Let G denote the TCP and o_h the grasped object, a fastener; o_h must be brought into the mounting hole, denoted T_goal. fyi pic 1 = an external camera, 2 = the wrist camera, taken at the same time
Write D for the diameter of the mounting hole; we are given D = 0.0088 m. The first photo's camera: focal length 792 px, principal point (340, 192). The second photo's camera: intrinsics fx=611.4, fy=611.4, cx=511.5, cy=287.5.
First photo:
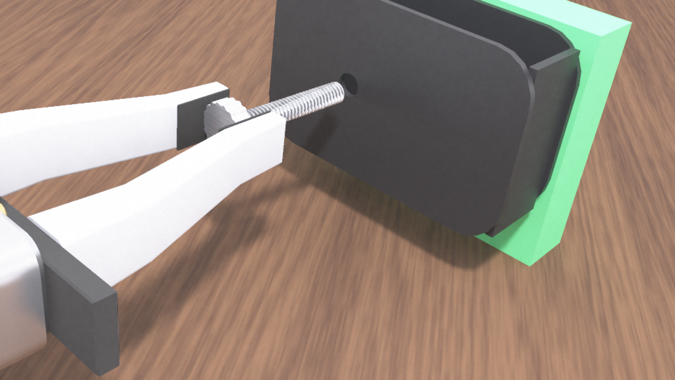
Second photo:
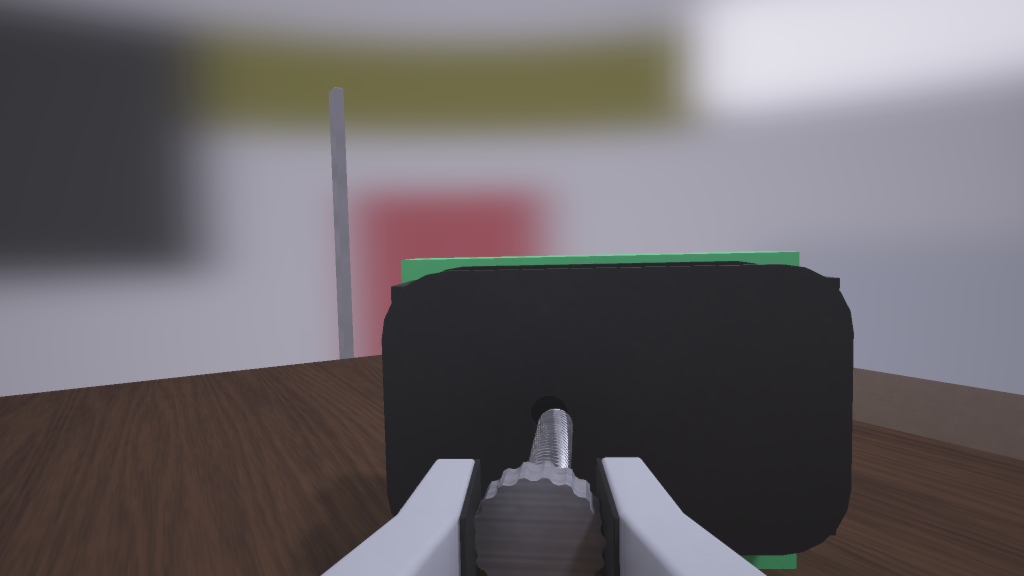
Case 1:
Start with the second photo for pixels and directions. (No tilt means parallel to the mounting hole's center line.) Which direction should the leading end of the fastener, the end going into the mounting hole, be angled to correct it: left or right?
left
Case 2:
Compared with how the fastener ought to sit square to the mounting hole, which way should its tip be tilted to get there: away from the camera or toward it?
Away from the camera
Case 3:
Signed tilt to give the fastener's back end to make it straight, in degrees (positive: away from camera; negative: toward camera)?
-2°
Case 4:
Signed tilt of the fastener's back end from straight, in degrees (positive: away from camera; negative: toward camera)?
+2°
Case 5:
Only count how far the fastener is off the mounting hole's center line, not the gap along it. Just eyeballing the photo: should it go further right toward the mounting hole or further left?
It should go further left.
